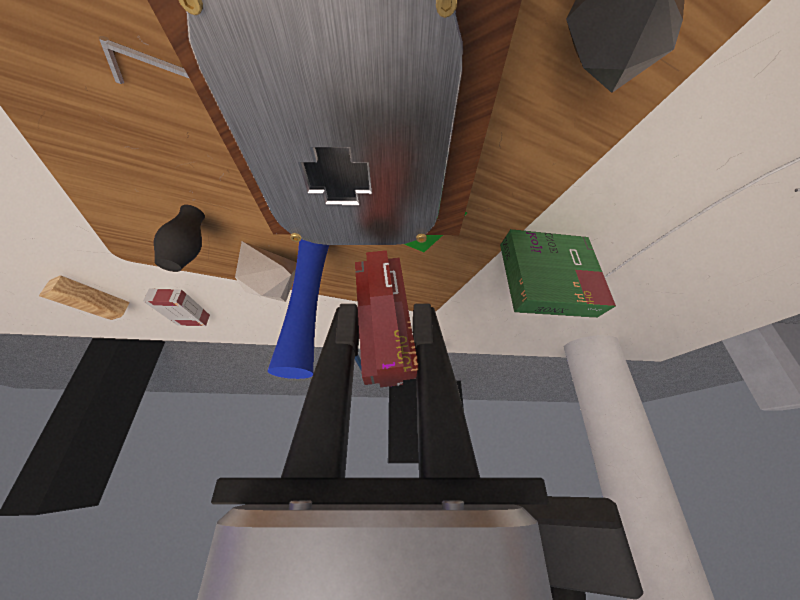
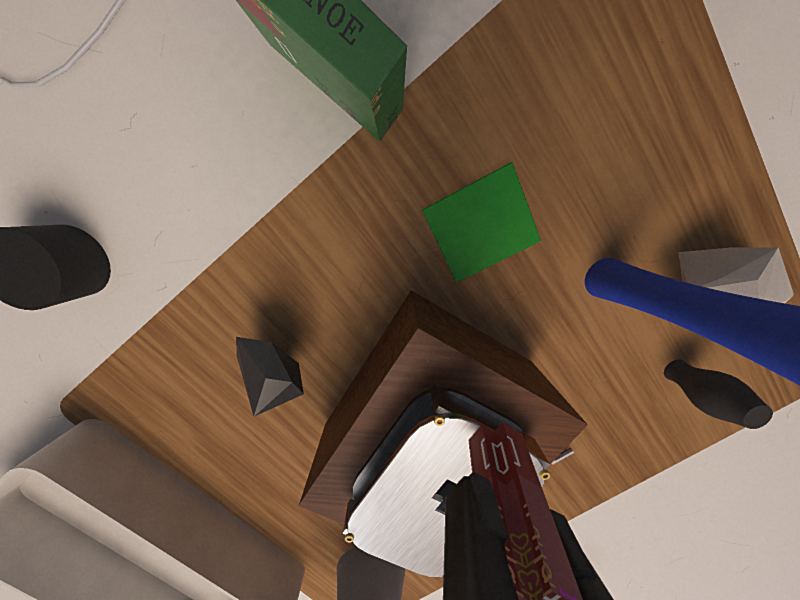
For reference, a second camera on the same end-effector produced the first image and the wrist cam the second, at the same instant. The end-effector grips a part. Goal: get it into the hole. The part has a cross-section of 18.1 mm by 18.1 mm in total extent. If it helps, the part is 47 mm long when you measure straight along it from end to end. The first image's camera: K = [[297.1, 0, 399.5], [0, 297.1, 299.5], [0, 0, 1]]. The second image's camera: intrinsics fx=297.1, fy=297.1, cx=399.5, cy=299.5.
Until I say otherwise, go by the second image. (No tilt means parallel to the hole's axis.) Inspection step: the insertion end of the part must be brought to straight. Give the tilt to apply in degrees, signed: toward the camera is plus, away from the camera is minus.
3°
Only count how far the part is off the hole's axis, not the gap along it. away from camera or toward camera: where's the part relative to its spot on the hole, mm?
toward camera, 32.1 mm
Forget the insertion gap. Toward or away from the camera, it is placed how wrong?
Too much toward the camera
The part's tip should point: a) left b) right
a
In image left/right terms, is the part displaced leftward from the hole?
No
